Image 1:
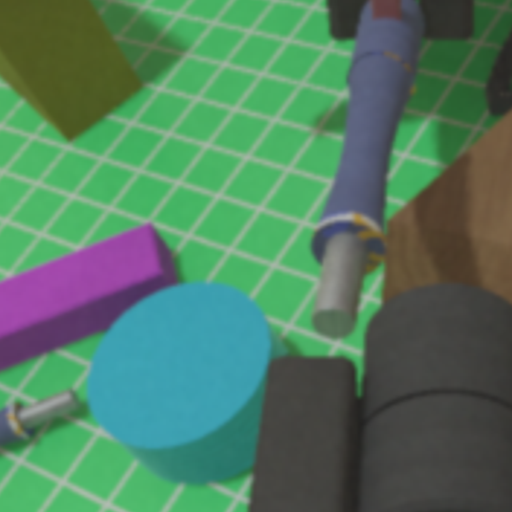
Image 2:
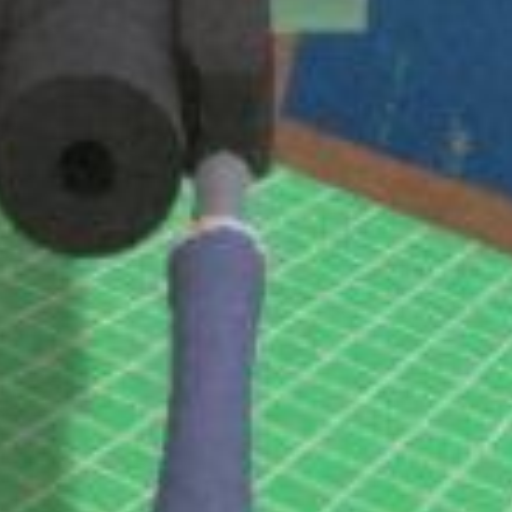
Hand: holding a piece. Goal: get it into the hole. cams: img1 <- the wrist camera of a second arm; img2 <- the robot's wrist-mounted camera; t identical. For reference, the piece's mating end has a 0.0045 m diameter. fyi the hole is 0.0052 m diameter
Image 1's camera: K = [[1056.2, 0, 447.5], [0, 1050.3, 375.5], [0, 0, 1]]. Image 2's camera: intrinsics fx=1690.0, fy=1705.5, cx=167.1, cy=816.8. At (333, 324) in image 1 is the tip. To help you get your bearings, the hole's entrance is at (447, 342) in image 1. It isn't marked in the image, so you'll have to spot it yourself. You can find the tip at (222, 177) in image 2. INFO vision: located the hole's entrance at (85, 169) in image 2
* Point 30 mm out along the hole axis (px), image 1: (446, 149)
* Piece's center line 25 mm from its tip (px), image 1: (362, 173)
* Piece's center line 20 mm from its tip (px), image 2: (213, 334)
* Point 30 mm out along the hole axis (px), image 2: (76, 390)
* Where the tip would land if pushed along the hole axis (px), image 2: (221, 163)
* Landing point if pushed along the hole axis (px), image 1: (331, 341)

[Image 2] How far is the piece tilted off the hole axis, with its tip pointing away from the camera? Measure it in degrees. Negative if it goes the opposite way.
-3.5

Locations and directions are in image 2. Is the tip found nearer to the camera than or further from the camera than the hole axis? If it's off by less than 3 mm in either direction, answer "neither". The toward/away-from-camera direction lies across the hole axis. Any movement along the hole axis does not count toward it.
neither

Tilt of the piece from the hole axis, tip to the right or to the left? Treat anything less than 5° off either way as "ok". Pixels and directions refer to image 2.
ok

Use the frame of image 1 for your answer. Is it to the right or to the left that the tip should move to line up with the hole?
Right

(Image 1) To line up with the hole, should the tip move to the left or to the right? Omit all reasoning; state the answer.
Right
